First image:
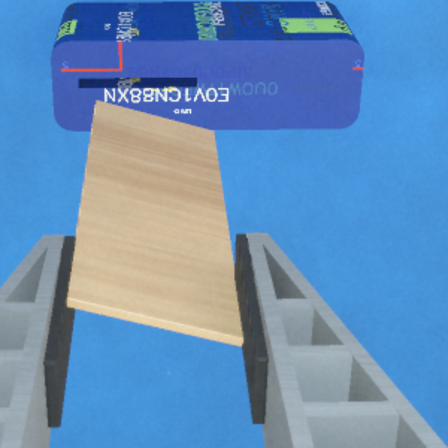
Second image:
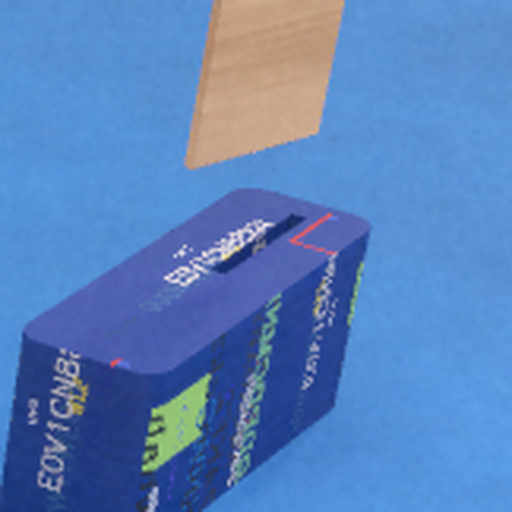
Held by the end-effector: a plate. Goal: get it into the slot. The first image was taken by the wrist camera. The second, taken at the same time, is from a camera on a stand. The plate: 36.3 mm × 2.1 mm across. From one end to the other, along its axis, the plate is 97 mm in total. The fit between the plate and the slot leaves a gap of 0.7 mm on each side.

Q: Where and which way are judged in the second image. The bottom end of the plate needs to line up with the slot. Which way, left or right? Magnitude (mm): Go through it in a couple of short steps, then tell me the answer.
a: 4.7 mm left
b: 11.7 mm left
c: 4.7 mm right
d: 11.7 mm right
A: Leading end at [251, 150], slot at [259, 243]
Gap along the axis ≈ 20.6 mm
Pushed straight in, it lands at [234, 247]
Its miss has a component of 24.0 px left
Scale that way ≈ 5.06 px/mm
Offset = 24.0 / 5.06 = 4.7 mm
=> c
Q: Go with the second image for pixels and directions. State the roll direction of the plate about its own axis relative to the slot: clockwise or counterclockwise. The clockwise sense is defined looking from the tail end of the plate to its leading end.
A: clockwise
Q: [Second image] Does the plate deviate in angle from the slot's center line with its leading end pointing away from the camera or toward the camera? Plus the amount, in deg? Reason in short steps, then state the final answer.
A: If it were straight, the plate would be seen about 69° from end-on
It's seen about 69° from end-on
Its tail end leans 69 - 69 = 0°
=> 0°
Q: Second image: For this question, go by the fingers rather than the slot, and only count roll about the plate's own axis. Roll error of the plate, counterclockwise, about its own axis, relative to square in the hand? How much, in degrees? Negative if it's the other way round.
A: -17
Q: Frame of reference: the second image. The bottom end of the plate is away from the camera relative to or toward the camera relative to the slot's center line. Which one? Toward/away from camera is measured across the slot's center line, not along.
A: toward
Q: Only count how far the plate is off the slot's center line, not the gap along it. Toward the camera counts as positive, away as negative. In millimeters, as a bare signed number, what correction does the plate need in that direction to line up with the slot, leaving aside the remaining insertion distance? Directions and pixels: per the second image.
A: -3.8
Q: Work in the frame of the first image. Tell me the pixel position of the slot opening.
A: [138, 82]
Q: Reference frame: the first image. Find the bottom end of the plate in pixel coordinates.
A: [154, 118]
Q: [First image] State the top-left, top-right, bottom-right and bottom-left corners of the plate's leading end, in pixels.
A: [96, 99], [213, 130], [211, 136], [94, 106]
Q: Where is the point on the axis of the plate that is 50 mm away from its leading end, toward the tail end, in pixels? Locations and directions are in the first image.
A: [155, 202]
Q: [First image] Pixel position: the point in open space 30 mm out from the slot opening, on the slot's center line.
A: [136, 123]
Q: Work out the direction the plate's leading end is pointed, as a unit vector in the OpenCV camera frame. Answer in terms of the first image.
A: [-0.03, -0.38, 0.92]
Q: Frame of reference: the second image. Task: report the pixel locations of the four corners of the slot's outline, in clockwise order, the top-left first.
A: [209, 269], [292, 213], [307, 218], [225, 274]
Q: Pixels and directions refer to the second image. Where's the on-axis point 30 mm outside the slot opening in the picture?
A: [285, 101]
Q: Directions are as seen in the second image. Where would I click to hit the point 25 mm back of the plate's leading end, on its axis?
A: [274, 27]
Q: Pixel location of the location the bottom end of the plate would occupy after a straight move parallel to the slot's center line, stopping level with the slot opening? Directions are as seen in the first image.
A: [154, 91]
